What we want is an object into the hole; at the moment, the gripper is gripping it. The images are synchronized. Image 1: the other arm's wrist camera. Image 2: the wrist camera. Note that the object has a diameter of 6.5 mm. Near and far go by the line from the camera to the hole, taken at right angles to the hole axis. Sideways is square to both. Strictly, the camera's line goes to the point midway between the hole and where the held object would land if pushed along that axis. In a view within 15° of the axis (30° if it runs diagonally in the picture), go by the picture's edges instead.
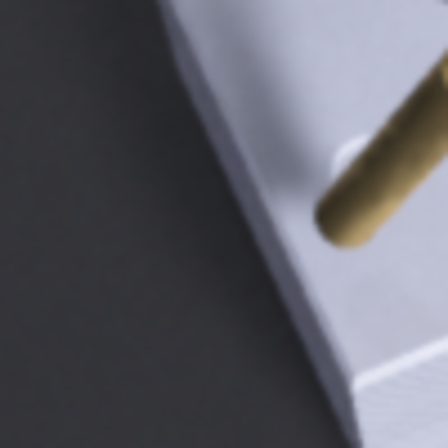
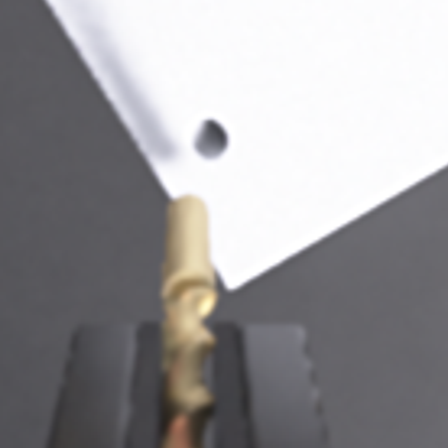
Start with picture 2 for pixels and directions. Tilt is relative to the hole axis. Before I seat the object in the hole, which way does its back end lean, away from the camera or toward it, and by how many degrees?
Toward the camera, by 20.3 degrees.
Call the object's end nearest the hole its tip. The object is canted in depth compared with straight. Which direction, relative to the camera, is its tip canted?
Away from the camera
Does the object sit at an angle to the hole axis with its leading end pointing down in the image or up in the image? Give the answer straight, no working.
Up
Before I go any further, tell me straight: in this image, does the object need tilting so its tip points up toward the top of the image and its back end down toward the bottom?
No
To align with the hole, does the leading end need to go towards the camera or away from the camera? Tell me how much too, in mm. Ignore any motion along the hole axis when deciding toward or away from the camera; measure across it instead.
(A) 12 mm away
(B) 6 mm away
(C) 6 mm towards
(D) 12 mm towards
C
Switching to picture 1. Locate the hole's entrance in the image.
[369, 168]
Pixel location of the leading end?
[342, 221]
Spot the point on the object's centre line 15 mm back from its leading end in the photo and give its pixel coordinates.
[391, 166]
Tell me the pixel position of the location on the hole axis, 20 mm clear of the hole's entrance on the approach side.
[353, 75]
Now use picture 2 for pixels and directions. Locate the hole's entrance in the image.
[207, 138]
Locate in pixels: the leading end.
[188, 211]
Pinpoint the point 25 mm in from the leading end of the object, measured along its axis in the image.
[189, 262]
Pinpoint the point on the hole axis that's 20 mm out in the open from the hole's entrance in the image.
[153, 168]
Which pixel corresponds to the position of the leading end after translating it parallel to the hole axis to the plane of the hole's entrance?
[207, 199]
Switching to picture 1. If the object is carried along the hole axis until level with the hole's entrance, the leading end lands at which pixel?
[348, 252]
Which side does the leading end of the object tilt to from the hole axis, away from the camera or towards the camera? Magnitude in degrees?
8.6° away
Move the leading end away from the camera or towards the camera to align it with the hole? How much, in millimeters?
9 mm away
